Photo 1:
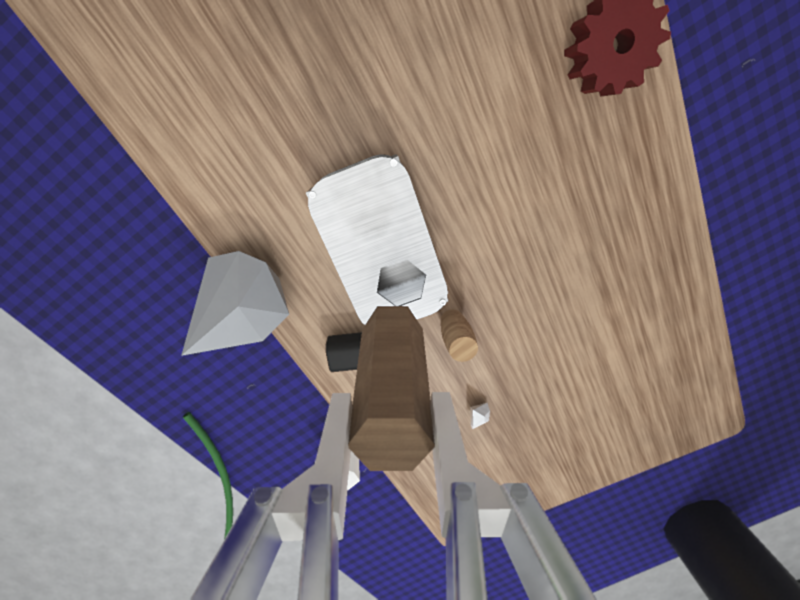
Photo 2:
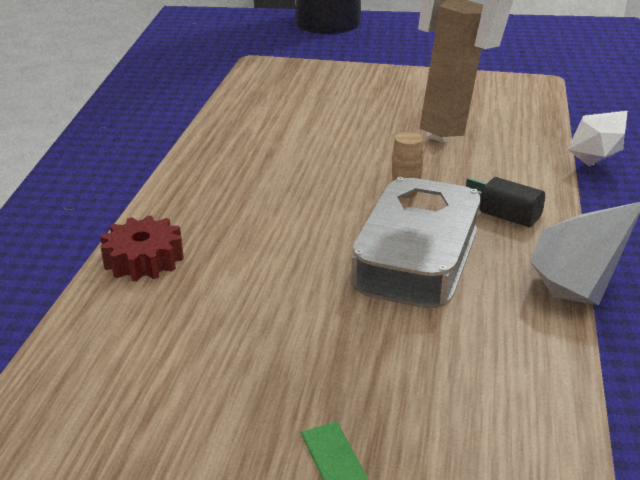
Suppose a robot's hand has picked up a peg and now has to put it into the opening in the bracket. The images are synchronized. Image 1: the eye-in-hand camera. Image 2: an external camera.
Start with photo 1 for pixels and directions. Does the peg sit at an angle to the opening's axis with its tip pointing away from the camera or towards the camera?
Towards
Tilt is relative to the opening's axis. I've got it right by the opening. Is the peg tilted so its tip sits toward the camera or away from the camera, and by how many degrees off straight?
Tip toward the camera, 5°
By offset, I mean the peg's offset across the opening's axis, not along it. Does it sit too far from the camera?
Yes.
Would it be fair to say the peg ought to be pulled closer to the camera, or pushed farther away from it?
pulled
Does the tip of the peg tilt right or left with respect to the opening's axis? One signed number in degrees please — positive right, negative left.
3
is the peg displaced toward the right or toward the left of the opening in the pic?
toward the left
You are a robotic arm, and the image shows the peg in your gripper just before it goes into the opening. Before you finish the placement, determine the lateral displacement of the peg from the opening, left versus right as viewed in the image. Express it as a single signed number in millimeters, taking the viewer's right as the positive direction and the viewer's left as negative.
-7.6 mm
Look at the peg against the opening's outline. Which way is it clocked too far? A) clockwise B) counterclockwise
A
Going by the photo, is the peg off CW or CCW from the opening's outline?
It's off 20° CW.
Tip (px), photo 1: x=392, y=328
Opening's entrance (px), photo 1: x=401, y=283
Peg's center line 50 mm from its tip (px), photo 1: x=391, y=404
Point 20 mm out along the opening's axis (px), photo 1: x=403, y=297
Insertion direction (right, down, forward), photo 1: [-0.06, -0.41, 0.91]
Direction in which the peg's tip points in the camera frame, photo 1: [-0.01, -0.49, 0.87]
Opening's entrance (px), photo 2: x=422, y=201
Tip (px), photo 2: x=442, y=127
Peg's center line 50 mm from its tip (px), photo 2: x=458, y=40
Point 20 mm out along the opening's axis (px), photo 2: x=424, y=171
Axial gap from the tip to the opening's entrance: 49.5 mm
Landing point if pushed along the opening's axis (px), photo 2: x=436, y=202
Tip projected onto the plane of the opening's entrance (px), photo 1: x=389, y=289
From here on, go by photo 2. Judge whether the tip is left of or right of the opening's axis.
Right
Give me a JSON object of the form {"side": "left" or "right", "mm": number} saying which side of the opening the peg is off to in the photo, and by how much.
{"side": "right", "mm": 7.9}
